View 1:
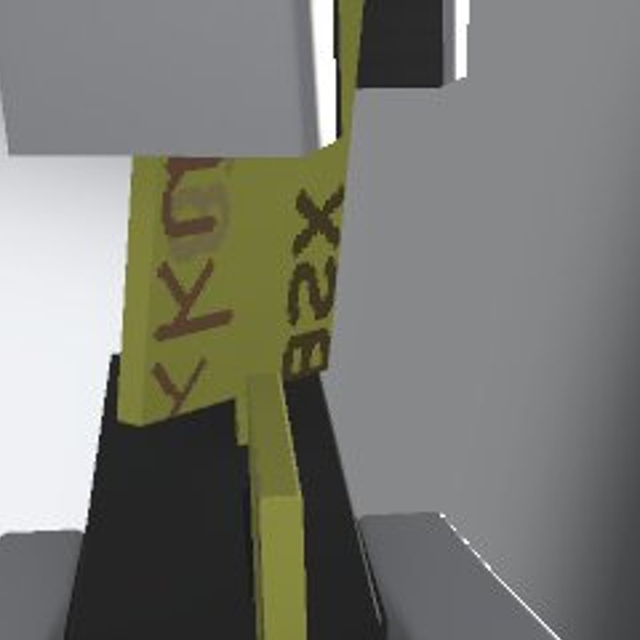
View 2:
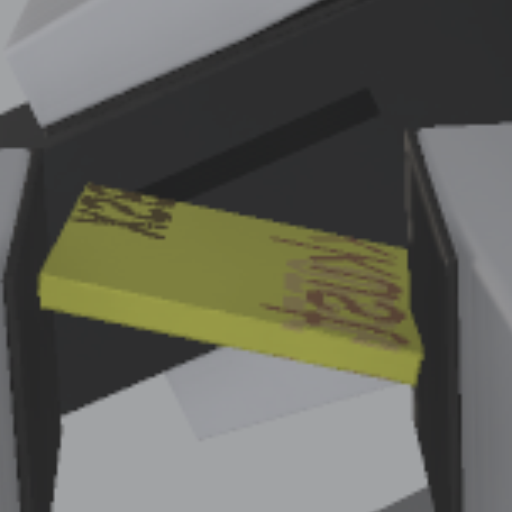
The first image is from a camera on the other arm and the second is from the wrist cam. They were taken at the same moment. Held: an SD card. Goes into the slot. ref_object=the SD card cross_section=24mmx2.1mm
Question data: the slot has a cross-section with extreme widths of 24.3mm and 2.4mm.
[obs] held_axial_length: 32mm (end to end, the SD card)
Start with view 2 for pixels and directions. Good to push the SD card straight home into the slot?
Not yet. Tilt the SD card's back end 2.7° to the right and 6.3° away from the viewer, pivoting on its leading end. Twist it 36.1° anticlockwise, as seen from its back end. Shift the SD card 0.7 mm to the left and 1.8 mm toward the viewer. Then slide it straight in.

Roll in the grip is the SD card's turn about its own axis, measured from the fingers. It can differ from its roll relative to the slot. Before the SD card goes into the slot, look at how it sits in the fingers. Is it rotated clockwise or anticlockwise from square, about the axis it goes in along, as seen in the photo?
It's rotated clockwise from square.
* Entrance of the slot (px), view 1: [261, 538]
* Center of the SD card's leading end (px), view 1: [228, 394]
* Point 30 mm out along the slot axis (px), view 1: [244, 134]
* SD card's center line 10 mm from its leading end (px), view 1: [239, 259]
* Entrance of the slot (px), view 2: [231, 164]
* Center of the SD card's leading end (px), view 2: [244, 229]
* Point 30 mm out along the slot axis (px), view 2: [238, 287]
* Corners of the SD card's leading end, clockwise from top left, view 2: [88, 182], [407, 248], [401, 276], [82, 210]
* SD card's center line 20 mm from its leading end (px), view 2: [234, 288]
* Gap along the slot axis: 11.2 mm
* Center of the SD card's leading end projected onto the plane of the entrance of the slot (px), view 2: [241, 186]
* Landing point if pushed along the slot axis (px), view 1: [235, 539]
